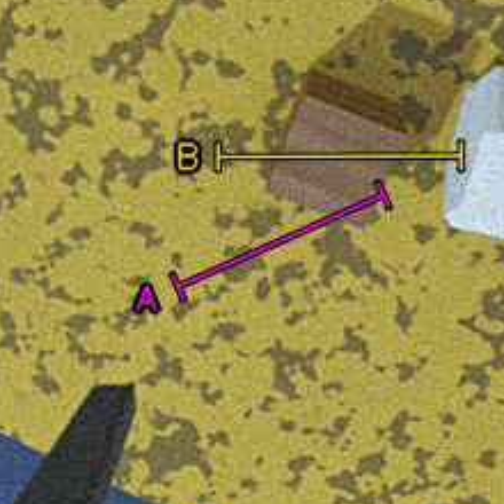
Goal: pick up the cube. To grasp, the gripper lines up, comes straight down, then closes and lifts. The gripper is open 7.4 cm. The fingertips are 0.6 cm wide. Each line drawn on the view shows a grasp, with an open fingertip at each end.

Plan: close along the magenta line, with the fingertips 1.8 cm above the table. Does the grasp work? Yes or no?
No
